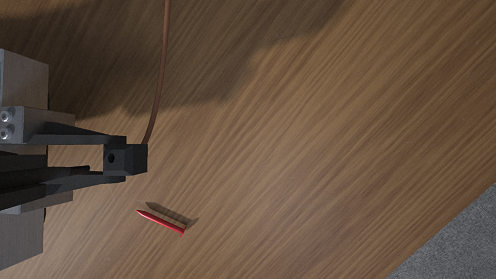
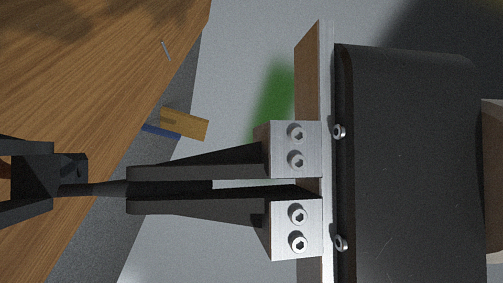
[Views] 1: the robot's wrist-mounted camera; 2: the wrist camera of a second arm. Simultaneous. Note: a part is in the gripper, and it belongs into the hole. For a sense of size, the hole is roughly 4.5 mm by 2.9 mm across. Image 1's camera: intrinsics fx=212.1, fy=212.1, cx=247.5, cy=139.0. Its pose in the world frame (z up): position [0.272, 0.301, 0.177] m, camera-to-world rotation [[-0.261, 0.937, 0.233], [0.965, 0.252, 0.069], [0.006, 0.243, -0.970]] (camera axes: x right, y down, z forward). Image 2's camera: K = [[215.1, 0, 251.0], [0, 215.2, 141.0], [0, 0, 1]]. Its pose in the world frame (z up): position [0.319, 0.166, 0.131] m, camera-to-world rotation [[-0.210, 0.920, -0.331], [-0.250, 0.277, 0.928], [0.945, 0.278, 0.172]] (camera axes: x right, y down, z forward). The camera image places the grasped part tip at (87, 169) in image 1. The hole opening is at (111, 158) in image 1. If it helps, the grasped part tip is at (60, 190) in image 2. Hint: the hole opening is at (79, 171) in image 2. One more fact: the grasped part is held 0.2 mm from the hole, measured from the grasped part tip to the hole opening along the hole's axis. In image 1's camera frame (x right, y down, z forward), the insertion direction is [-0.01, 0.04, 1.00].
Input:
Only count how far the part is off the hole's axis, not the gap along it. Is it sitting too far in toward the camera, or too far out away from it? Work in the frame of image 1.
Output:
Too far out away from it
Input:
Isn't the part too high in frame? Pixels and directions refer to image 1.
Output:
No
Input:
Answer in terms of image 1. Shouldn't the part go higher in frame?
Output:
Yes
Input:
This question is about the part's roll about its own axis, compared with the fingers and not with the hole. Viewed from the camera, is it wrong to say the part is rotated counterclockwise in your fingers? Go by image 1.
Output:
Yes
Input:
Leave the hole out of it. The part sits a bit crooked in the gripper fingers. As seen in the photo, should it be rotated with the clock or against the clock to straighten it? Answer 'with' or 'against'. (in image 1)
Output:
against
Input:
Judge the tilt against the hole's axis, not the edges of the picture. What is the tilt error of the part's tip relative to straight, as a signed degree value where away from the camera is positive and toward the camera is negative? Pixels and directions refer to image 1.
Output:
-3°
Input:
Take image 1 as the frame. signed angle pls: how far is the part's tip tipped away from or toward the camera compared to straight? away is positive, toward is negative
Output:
-3°
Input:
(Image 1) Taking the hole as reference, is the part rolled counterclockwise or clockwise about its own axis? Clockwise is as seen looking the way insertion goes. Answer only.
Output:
Clockwise
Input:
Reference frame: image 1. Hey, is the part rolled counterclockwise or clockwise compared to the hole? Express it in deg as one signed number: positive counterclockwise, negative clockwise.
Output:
-26
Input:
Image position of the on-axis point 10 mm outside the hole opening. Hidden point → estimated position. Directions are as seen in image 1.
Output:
(94, 159)
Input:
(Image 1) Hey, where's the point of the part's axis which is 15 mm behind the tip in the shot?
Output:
(53, 173)
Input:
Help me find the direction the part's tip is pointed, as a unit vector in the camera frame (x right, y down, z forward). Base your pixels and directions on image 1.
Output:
[0.04, 0.05, 1.00]
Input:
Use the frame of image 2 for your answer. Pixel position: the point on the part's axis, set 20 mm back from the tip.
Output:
(131, 187)
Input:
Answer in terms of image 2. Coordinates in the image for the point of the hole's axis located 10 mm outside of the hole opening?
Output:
(111, 170)
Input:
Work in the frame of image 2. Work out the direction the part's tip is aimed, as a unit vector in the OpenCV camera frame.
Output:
[-0.99, 0.01, -0.14]
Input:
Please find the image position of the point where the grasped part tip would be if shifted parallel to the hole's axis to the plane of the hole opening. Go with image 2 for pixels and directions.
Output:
(59, 190)
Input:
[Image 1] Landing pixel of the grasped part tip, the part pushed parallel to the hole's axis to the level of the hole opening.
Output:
(87, 169)
